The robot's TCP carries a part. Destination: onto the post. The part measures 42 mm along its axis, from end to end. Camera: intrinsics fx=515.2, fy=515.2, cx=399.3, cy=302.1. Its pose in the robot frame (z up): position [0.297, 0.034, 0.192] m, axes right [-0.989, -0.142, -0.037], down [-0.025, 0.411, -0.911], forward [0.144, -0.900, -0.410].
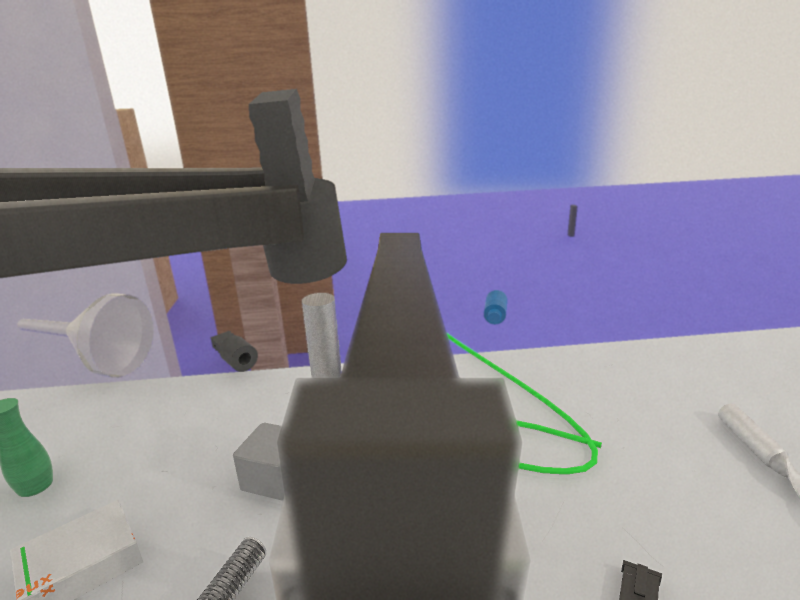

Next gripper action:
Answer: Tilt the part's top 4 deg right and 6 deg to the far side, pivoting on its lower end. Shift the part 1.5 mm right. Then guide it straight on.

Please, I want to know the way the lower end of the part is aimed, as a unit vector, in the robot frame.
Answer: [-0.04, -0.13, -0.99]

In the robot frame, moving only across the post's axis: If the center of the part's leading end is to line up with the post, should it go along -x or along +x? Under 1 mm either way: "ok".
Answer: -x

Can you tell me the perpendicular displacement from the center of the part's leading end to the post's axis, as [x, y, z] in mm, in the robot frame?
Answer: [-1.3, -0.7, 0.0]

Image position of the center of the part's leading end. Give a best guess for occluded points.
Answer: (308, 265)

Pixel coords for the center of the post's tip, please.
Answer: (318, 299)

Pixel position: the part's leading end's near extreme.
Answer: (311, 283)

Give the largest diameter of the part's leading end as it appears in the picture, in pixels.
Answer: 78

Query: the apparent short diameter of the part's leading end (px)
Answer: 34

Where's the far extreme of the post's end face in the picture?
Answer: (317, 293)

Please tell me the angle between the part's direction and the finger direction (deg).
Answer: 86

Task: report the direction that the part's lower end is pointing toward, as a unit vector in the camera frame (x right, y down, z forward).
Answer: [0.09, 0.85, 0.52]

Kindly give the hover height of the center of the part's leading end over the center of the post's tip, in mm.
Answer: 10.1

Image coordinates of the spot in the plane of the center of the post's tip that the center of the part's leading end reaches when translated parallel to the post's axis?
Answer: (312, 300)
